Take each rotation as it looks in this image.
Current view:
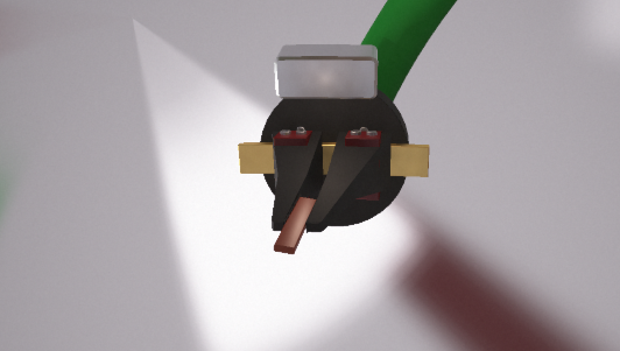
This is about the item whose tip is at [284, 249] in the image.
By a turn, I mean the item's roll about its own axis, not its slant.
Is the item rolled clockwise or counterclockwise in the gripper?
Clockwise
